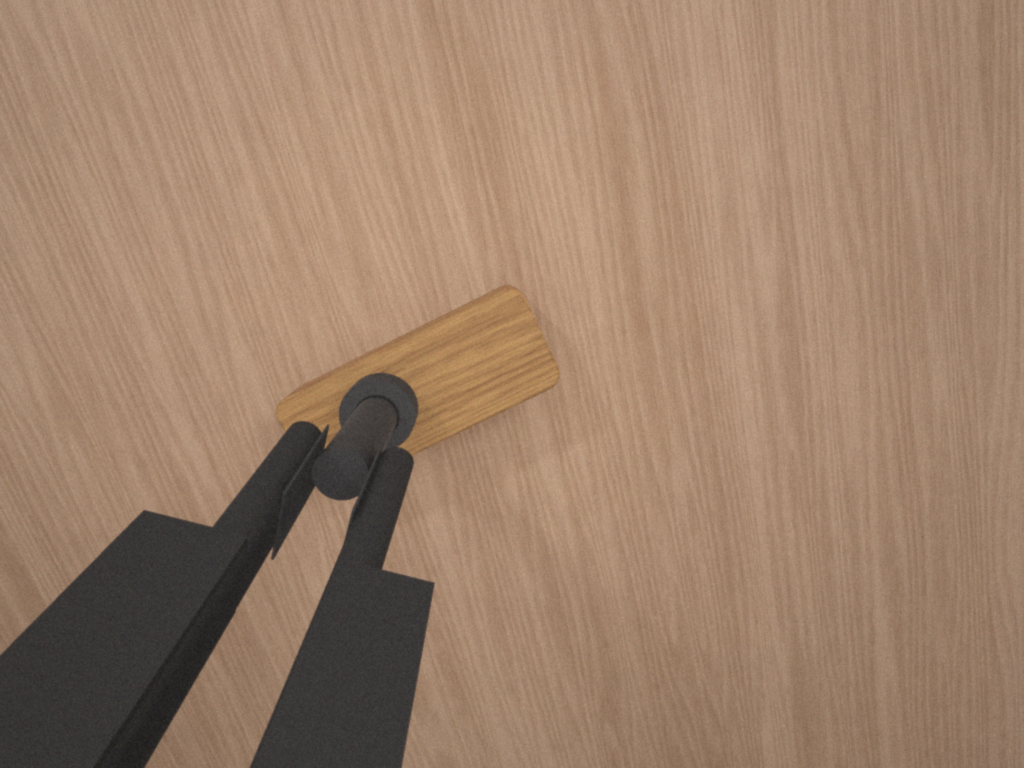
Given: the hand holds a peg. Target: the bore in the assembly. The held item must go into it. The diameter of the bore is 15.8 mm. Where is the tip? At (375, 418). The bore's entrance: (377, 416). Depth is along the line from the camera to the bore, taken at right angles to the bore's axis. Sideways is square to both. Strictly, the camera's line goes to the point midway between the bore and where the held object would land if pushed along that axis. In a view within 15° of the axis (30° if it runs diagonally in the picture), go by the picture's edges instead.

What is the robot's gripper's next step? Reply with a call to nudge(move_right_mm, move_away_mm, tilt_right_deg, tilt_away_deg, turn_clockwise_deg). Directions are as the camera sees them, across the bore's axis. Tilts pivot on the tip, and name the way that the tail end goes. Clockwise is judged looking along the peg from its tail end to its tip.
nudge(0.1, -0.2, 0, 0, 0)
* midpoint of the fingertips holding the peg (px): (349, 461)
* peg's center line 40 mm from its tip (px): (348, 461)
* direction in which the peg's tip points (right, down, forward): [-0.05, -0.24, 0.97]
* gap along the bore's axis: 1.4 mm
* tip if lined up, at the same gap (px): (376, 417)
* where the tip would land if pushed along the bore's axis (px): (376, 416)
